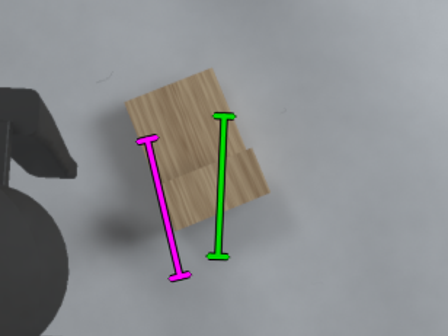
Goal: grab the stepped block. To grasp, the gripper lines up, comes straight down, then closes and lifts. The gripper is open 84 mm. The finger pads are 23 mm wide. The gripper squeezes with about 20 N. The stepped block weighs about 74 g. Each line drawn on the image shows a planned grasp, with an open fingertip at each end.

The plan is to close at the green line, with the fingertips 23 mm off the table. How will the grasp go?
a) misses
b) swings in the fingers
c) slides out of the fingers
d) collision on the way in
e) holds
e
